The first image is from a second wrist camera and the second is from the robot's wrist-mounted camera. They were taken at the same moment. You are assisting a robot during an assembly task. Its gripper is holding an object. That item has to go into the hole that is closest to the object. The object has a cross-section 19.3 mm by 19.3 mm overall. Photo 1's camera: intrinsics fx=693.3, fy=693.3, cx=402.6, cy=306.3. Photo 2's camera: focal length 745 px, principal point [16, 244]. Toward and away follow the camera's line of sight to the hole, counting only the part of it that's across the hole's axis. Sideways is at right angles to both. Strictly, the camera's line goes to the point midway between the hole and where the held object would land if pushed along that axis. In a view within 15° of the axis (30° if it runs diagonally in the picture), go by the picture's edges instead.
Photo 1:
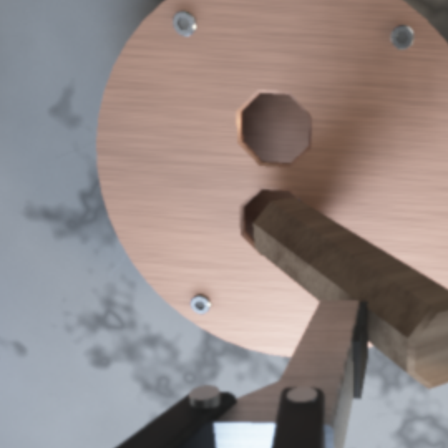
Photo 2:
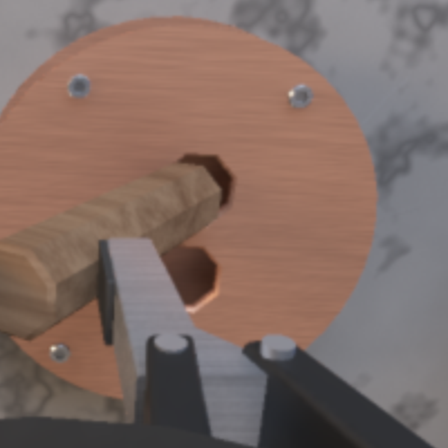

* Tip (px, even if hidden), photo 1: [283, 229]
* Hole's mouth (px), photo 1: [275, 222]
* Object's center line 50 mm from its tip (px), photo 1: [366, 288]
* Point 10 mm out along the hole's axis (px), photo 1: [268, 232]
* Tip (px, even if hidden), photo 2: [188, 197]
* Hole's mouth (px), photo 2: [196, 190]
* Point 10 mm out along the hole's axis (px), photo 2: [203, 202]
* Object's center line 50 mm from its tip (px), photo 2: [98, 245]
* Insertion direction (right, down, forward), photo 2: [0.03, -0.38, 0.92]
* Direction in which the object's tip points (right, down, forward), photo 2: [0.58, -0.27, 0.77]
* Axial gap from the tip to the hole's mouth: 6.6 mm
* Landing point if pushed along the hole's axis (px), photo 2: [183, 189]
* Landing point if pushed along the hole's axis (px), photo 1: [287, 224]
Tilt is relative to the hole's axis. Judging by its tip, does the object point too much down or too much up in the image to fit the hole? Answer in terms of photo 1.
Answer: up
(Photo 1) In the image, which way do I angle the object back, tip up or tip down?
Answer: Tip down
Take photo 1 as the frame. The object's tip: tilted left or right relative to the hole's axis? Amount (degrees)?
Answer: Left, 34 deg
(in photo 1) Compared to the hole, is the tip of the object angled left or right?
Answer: Left.
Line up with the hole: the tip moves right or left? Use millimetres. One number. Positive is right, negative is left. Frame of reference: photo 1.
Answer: -3.7
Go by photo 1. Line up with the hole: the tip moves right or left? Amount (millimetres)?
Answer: Left, 3.7 mm
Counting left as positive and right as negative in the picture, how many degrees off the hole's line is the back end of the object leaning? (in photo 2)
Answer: 26°
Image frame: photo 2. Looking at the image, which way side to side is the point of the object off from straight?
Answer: Right
